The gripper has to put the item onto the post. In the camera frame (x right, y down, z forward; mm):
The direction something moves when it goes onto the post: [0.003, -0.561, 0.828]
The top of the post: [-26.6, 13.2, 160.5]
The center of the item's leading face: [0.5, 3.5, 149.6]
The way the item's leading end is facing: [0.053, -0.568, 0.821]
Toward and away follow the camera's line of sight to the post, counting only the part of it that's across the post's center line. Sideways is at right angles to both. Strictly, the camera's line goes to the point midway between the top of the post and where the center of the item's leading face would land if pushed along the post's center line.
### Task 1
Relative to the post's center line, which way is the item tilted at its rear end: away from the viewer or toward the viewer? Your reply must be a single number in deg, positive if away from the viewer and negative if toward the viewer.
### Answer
1

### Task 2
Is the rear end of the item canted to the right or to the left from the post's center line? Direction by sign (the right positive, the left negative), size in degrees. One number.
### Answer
-3

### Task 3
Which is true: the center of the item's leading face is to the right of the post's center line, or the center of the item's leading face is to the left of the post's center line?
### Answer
right

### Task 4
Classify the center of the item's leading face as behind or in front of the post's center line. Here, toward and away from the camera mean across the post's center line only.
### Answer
in front
